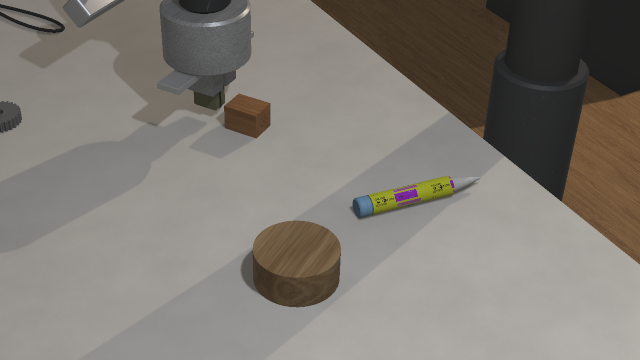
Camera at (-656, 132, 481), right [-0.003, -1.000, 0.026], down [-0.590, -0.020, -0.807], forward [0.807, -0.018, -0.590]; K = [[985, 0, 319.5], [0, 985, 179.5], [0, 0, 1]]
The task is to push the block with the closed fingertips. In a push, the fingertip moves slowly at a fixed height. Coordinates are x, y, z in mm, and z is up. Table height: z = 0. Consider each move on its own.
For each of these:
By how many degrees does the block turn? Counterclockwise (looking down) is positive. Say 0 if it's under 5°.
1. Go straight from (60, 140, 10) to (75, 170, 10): 0
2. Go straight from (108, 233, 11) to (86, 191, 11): 0
